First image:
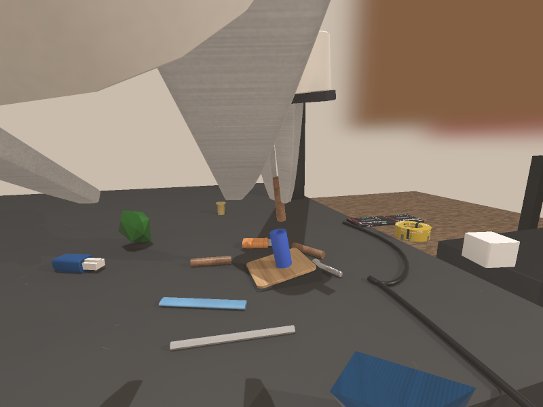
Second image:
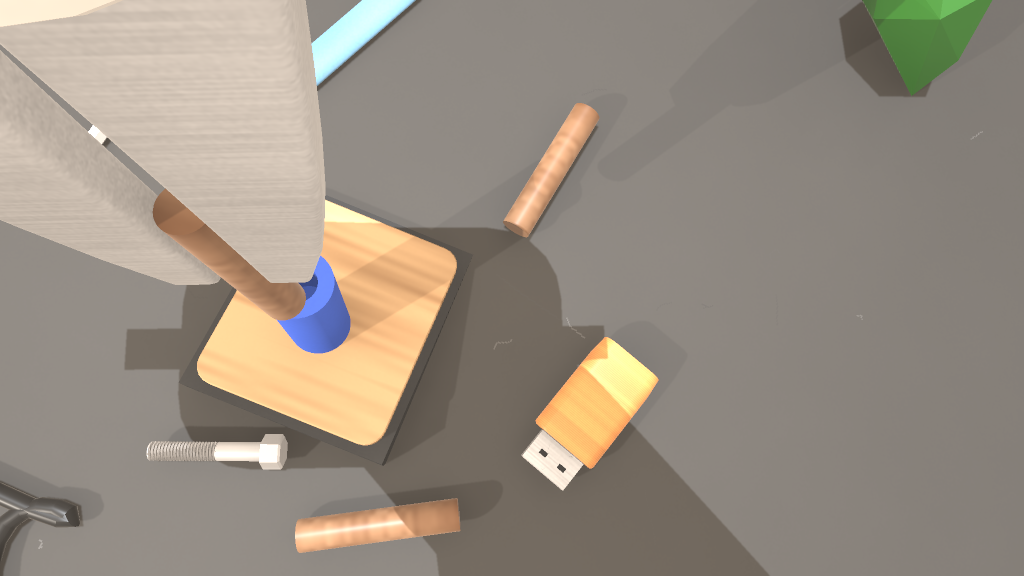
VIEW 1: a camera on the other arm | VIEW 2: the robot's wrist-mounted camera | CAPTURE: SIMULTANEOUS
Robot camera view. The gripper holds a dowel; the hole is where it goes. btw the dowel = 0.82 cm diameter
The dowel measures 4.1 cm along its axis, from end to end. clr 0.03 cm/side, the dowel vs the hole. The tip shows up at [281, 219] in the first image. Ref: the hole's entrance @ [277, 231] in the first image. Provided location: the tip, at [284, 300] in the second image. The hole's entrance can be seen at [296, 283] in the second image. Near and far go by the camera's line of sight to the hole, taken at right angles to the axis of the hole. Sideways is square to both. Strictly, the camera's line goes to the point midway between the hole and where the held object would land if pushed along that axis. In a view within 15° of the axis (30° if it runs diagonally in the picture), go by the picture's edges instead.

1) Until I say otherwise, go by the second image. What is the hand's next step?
Tilt the dowel's back end 6.0° right and 4.9° closer to the camera, pivoting on its tip. Move the dowel 3.7 mm right and 5.6 mm farther from the camera. Then guide it straight in.

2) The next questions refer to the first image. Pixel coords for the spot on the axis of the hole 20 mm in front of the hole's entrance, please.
[274, 211]

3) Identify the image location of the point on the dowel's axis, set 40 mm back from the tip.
[277, 178]

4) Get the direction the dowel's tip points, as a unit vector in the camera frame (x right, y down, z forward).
[0.10, 0.92, 0.37]

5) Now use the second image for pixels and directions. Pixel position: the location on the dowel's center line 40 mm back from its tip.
[187, 210]

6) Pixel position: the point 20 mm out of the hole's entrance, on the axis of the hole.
[276, 248]

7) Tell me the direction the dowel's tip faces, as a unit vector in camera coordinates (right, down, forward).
[0.00, 0.32, 0.95]

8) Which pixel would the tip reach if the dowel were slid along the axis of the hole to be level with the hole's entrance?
[293, 313]

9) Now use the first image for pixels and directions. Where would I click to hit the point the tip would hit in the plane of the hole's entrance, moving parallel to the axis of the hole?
[283, 229]

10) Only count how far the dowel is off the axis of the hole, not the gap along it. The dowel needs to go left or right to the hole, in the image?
Left

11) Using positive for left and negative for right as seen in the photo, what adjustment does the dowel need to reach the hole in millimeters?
+5.3 mm
